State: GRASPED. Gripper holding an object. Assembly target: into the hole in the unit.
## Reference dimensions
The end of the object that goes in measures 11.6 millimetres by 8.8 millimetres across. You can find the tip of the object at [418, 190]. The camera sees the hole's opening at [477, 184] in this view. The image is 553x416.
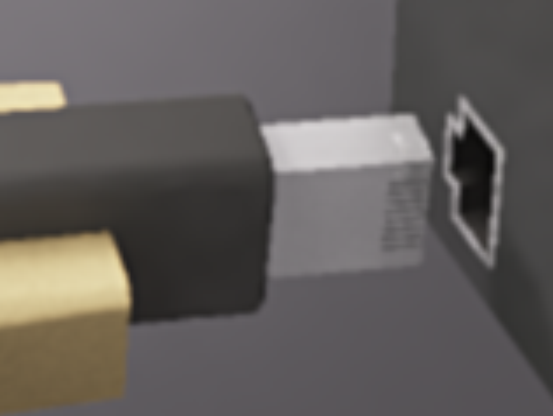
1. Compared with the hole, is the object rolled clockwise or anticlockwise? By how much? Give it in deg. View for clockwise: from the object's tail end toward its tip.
0°

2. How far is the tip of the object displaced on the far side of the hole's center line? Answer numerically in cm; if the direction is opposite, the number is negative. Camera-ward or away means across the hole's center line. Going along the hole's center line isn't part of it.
-0.1

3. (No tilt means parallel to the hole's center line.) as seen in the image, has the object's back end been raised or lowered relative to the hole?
it's been raised.

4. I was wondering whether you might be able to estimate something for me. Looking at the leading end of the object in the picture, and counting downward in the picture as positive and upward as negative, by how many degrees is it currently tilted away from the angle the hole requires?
+8°
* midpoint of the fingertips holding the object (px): [88, 237]
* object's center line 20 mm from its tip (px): [198, 208]
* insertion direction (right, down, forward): [0.89, -0.27, 0.36]
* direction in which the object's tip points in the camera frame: [0.94, -0.12, 0.31]

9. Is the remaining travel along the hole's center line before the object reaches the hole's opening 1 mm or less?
no
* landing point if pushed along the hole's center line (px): [477, 176]
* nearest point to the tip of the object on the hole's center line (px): [417, 199]
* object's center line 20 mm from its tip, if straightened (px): [208, 240]
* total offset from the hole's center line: 0.1 cm
